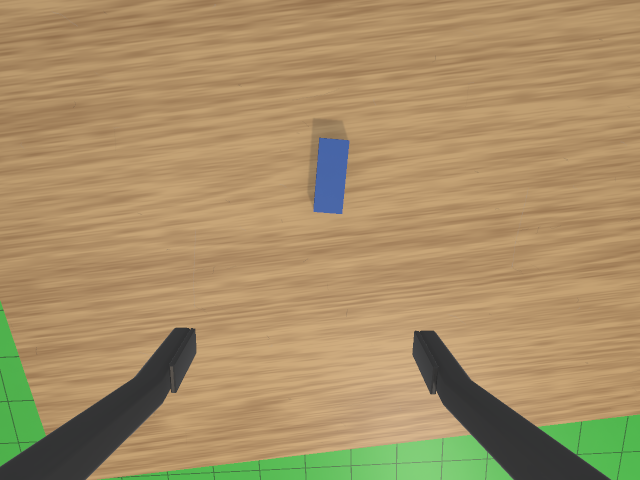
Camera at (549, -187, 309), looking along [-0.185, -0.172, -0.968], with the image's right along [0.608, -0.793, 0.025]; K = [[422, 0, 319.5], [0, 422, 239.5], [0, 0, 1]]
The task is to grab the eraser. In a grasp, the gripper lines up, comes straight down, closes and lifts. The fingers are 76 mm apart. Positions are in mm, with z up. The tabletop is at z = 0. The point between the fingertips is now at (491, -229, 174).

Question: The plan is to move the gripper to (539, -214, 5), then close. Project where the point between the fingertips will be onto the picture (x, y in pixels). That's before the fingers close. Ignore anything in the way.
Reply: (330, 165)

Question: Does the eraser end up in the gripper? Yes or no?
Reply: Yes

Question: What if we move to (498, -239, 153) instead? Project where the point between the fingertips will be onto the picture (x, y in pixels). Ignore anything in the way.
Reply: (335, 317)

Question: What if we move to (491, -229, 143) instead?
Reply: (307, 306)

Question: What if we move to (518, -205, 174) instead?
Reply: (298, 243)

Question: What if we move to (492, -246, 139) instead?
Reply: (338, 322)

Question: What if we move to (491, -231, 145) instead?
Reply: (310, 310)

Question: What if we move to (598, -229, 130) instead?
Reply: (464, 97)

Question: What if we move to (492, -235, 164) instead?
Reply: (319, 334)

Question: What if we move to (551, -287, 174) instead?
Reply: (543, 306)
